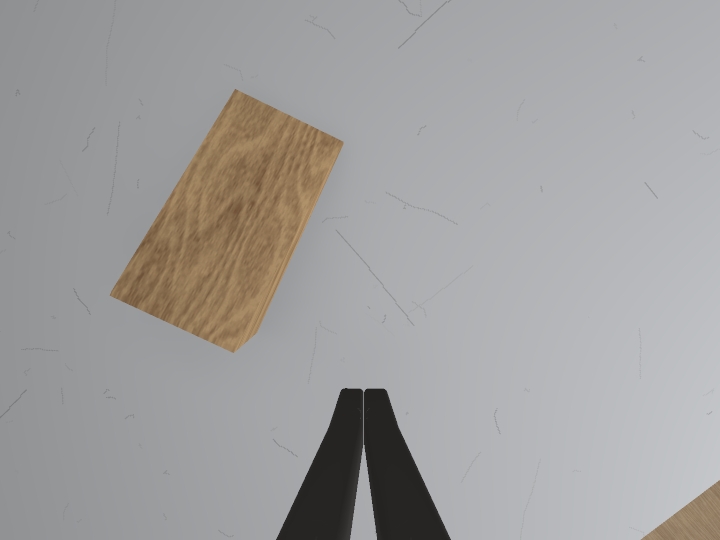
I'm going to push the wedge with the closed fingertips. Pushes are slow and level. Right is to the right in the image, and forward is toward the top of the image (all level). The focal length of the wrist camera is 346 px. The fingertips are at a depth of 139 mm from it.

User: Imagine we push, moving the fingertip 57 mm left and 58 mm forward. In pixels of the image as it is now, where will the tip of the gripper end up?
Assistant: (216, 253)

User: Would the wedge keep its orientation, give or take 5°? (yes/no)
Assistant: no

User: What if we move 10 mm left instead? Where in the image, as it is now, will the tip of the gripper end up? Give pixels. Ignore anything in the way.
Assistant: (337, 399)

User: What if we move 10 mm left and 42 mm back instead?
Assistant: (338, 498)

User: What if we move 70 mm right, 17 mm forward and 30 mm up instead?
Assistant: (591, 391)
